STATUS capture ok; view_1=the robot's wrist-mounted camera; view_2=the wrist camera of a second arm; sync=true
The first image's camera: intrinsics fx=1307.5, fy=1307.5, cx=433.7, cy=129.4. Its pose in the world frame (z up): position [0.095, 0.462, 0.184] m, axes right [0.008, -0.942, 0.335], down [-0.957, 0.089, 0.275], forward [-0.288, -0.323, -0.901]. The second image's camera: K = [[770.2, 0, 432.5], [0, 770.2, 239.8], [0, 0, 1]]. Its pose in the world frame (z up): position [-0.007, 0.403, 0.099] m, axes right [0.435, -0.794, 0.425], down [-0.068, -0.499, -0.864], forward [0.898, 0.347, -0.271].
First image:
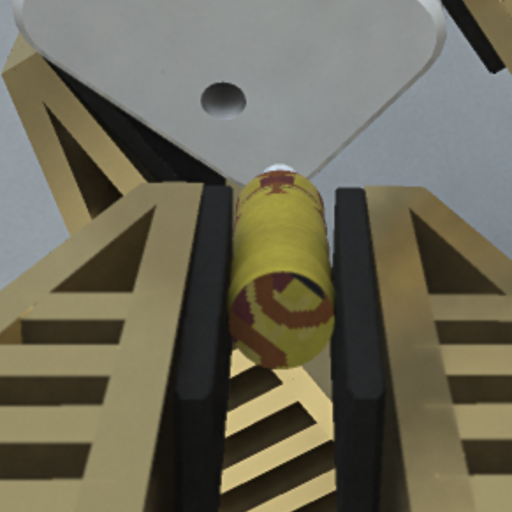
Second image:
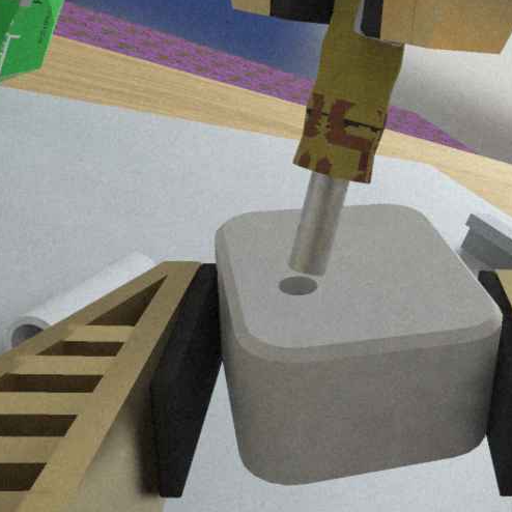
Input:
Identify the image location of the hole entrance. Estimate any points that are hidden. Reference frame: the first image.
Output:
(223, 101)
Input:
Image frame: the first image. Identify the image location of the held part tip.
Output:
(279, 182)
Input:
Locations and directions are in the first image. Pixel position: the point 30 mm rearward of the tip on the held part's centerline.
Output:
(281, 293)
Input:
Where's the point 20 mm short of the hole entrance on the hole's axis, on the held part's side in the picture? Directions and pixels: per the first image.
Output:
(212, 232)
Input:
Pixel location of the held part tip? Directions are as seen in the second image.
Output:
(306, 270)
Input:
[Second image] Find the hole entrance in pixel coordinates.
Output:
(297, 285)
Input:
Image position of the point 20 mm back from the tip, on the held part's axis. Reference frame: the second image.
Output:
(358, 68)
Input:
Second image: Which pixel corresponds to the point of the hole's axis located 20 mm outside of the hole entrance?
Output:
(299, 107)
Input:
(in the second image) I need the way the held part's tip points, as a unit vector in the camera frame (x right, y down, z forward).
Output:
[-0.27, 0.96, 0.13]
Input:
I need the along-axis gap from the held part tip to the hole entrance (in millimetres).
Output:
5.9 mm
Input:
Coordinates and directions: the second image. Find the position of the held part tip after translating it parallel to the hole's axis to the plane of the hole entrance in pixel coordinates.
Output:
(305, 322)
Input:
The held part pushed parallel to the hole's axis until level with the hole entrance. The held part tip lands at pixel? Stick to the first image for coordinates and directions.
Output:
(280, 147)
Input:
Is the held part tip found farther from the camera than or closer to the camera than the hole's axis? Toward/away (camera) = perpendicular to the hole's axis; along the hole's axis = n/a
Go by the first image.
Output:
Farther
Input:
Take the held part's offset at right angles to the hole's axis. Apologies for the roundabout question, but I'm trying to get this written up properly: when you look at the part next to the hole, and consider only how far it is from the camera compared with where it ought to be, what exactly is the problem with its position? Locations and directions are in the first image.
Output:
It's too far from the camera
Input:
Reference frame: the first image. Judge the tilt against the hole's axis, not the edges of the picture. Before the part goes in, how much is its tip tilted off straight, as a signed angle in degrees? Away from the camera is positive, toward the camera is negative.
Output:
+21°
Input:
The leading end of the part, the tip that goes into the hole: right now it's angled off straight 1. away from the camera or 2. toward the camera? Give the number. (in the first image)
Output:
1
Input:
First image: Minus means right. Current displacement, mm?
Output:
-5.6 mm
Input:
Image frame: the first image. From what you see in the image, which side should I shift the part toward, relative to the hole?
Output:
The left
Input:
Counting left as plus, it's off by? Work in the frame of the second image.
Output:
-0.9 mm
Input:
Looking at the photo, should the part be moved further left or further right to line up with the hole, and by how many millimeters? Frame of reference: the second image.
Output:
Further left, 0.9 mm
